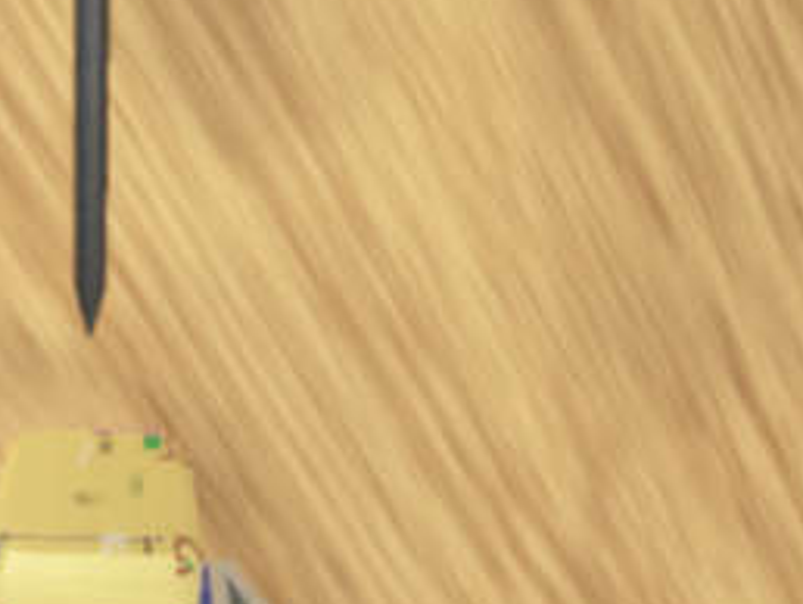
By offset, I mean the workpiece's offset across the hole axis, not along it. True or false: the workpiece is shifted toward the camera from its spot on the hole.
True
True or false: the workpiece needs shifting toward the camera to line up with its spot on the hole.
False
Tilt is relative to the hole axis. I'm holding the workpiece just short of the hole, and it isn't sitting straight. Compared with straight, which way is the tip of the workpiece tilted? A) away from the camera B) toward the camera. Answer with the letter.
B
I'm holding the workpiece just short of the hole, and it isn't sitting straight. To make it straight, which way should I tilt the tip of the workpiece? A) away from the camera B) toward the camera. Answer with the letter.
A
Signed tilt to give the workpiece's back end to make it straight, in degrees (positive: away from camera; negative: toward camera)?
-4°
